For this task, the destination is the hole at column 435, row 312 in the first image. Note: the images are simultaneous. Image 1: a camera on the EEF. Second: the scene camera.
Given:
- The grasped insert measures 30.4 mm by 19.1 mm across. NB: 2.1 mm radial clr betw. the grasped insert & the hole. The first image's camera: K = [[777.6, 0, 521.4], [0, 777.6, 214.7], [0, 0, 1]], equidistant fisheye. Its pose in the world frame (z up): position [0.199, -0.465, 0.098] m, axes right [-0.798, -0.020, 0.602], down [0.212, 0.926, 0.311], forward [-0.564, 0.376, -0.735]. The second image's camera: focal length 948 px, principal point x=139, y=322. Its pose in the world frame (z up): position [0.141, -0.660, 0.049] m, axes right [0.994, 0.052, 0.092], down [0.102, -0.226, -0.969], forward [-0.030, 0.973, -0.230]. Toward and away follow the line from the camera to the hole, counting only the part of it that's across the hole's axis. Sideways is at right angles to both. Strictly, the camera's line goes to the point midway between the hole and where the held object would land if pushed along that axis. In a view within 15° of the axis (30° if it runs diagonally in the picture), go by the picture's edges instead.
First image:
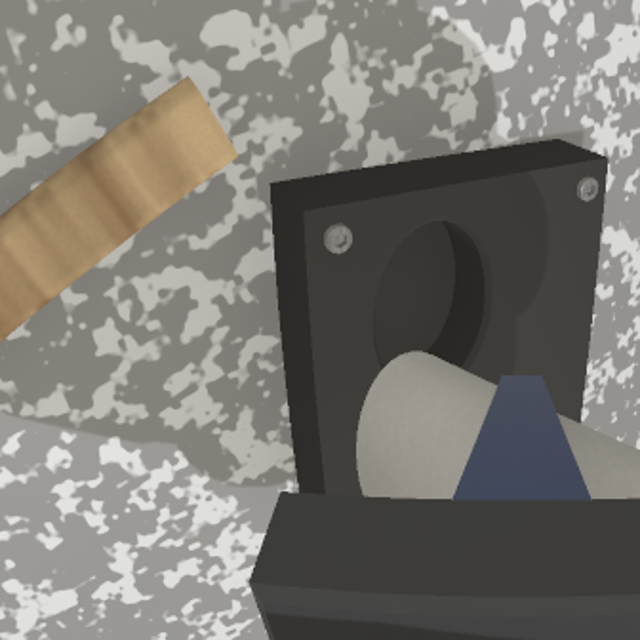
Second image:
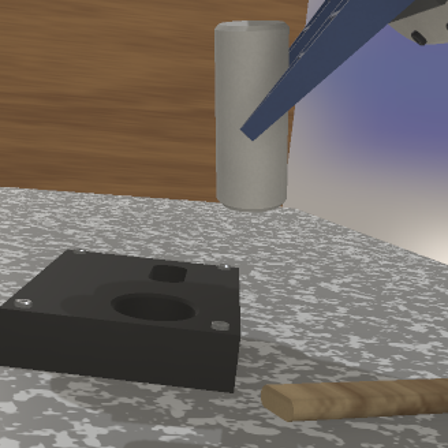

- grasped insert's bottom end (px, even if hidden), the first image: x=412, y=449
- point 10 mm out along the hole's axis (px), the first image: x=465, y=336
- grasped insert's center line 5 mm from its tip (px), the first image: x=435, y=463
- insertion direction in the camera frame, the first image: [-0.60, -0.31, 0.74]
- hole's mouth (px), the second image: x=155, y=306
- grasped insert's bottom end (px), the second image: x=251, y=200
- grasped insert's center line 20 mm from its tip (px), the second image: x=251, y=127
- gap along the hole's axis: 32.5 mm
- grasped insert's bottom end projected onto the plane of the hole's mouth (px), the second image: x=237, y=315
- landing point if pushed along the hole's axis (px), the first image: x=315, y=345

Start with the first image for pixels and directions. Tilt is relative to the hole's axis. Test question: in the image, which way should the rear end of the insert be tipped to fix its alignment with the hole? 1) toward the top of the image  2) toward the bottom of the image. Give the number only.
2

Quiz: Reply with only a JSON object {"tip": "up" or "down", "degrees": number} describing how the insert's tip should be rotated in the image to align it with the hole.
{"tip": "up", "degrees": 10}

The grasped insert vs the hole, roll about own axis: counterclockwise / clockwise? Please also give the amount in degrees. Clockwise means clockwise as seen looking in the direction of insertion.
4° counterclockwise

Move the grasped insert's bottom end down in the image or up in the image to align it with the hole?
up

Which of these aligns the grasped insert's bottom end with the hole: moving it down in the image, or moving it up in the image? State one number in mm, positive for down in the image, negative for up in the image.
-18.4

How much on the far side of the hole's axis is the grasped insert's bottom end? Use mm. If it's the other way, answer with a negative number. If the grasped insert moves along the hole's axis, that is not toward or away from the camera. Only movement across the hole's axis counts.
-14.7

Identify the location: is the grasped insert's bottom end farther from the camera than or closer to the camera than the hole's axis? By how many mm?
14.7 mm closer

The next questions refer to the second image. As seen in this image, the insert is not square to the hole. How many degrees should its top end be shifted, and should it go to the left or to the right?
7 degrees, to the right

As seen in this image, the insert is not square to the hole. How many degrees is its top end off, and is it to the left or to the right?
7 degrees, to the left
